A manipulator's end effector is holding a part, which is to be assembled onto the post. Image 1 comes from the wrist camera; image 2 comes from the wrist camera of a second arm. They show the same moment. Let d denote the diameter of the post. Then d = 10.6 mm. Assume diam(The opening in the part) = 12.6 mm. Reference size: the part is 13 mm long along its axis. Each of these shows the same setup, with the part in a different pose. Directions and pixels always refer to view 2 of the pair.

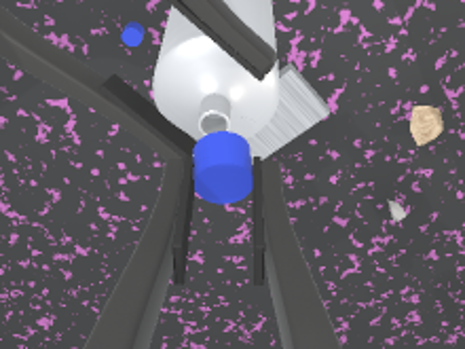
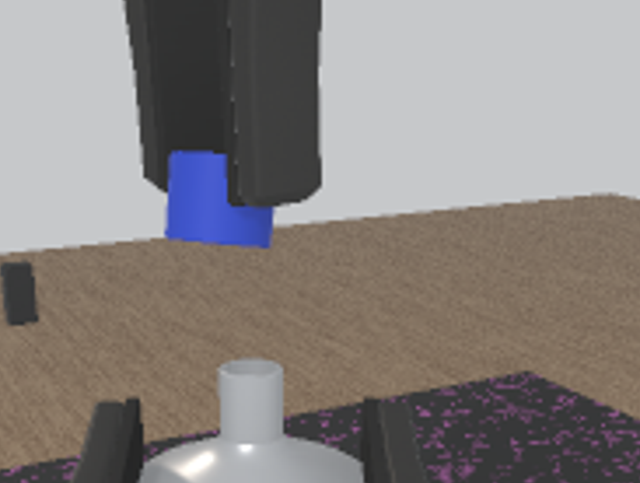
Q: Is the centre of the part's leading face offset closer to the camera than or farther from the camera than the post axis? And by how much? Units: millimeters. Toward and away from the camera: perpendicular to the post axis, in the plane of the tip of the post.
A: 0 mm
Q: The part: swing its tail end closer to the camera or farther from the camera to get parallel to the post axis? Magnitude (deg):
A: Closer, 9 deg
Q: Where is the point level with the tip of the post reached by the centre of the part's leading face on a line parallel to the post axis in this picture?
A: [220, 367]

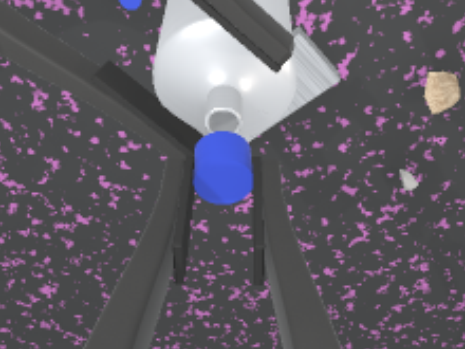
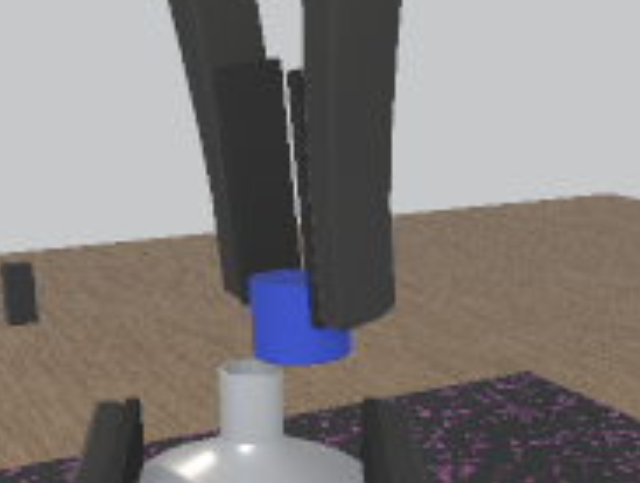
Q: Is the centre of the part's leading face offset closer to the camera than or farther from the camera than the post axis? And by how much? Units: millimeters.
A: Farther, 6 mm
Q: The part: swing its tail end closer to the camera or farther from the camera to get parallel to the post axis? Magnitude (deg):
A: Closer, 3 deg
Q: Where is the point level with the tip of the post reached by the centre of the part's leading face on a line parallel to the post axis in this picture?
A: [301, 356]
